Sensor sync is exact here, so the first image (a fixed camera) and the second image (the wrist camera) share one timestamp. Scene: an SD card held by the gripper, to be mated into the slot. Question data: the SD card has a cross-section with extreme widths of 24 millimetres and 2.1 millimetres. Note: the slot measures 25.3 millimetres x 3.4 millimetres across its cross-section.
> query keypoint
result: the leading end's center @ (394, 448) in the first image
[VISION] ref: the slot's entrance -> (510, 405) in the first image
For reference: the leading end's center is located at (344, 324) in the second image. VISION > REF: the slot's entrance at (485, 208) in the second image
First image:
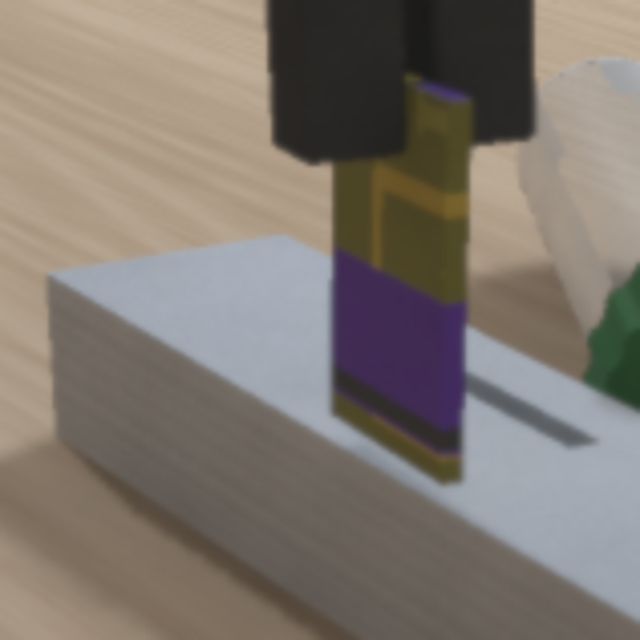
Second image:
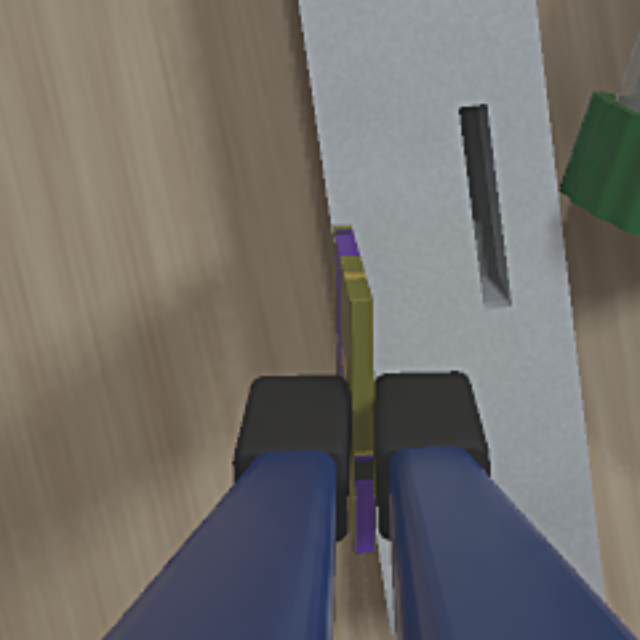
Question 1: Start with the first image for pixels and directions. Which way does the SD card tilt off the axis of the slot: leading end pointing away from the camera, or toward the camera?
Toward
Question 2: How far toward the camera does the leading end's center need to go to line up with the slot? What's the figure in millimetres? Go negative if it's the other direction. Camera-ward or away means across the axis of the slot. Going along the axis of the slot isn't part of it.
-19.0
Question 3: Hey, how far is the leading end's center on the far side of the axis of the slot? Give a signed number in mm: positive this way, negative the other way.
-19.0
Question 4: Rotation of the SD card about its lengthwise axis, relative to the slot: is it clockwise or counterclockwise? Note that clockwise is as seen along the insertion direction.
Clockwise
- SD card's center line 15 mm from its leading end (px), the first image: (397, 277)
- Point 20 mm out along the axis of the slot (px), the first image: (510, 193)
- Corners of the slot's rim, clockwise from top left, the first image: (423, 370), (455, 364), (602, 441), (570, 448)
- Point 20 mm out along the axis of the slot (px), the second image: (508, 258)
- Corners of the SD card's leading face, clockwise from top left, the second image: (333, 225), (351, 224), (354, 422), (337, 422)
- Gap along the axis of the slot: 2.7 mm
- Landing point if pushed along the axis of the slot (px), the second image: (344, 316)
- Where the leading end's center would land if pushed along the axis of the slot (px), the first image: (394, 477)
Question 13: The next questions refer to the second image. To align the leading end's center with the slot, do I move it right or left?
Right
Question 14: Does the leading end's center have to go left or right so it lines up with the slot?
Right
